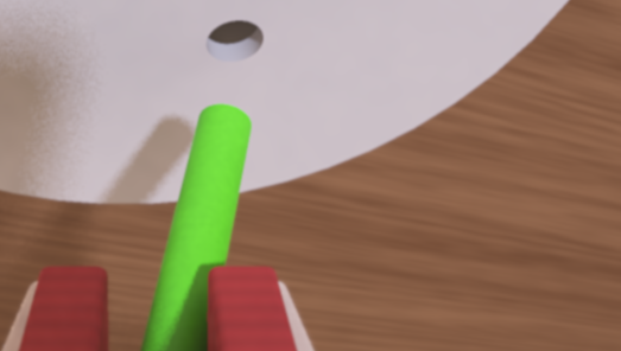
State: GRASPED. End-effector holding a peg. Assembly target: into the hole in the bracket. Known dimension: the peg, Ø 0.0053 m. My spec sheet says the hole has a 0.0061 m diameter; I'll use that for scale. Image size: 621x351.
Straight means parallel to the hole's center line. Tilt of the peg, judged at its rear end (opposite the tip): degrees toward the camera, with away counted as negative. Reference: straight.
5.1°
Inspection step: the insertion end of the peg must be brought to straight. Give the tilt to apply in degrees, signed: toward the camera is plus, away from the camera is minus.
5.1°
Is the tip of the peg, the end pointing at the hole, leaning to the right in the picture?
Yes
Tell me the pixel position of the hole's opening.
x=234, y=41
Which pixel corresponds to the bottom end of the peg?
x=224, y=123
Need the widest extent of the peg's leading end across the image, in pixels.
54 px
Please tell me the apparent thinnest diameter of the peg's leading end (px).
36 px
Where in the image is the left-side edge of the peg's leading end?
x=198, y=122
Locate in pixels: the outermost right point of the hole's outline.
x=263, y=35
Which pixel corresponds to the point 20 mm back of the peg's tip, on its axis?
x=187, y=294
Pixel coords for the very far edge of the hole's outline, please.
x=238, y=61
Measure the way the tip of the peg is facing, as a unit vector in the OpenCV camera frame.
[0.21, -0.72, 0.67]
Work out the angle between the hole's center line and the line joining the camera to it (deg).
45.3 degrees
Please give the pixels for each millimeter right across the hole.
9.6
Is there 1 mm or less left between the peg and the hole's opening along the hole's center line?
No
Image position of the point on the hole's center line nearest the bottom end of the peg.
x=250, y=117
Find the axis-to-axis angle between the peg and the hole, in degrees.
17.4 degrees
